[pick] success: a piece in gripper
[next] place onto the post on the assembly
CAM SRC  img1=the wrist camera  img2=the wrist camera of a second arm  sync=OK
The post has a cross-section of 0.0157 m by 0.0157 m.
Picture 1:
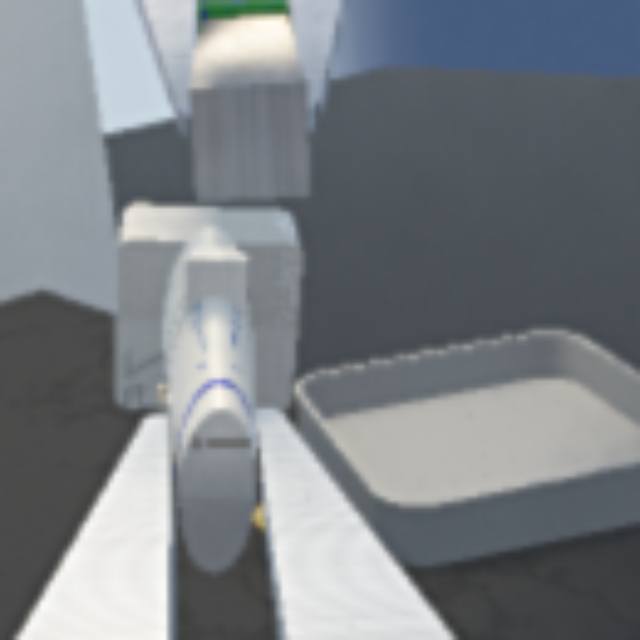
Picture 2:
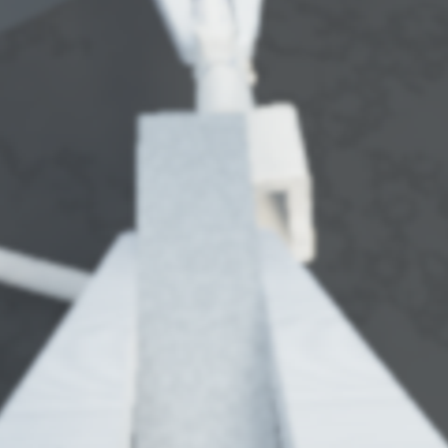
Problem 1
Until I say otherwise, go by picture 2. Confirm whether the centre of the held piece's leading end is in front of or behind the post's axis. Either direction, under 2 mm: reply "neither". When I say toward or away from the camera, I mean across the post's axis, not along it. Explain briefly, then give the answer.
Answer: Picture 2: leading end at [241, 228], post at [194, 150]
Picture 1: leading end at [204, 287], post at [250, 143]
Let g be the gap along the axis, d the offset away from picture 2's camera, and s the offset to the right in picture 2
s ≈ 6.8 mm
In picture 2 it looks -13.5 mm out along the axis: 0.72 g - 0.7 d + 0.02 s = -13.5
In picture 1 it looks 19.6 mm out along the axis: 0.22 g + 0.97 d - 0.05 s = 19.6
Solving: g = 0.9 mm, d = 20.4 mm
Final answer: behind

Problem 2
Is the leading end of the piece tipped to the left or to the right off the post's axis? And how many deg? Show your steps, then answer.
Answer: Leading end at [241, 228]
50 mm back along its center line: [216, 41]
If it were straight, that would be at [226, 40]
The difference has a component of 9.8 px to the left
At about 4.87 px/mm, that's 9.8 / 4.87 = 2.0 mm
Its tail end leans asin(2.0 / 50) = 2° that way, so its leading end points to the right
Final answer: right, 2°

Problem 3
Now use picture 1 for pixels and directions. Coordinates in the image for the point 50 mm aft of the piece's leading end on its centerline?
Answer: [214, 447]

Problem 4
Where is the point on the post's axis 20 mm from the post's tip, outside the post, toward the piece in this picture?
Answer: [253, 180]

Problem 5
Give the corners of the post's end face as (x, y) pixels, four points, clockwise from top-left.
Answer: [189, 88], [307, 81], [310, 196], [196, 202]

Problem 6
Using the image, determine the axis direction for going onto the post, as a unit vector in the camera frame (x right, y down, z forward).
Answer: [0.03, -0.38, 0.93]

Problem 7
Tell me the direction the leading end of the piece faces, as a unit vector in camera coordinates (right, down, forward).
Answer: [-0.02, -0.38, 0.93]

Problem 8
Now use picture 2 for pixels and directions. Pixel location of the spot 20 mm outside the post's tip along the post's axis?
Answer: [190, 64]

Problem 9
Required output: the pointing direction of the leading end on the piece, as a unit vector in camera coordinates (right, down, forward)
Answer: [0.07, 0.73, -0.68]

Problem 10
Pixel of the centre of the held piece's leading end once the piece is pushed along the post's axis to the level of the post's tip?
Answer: [241, 231]

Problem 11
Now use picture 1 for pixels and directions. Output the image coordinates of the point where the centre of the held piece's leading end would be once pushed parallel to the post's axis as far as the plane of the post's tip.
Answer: [204, 285]
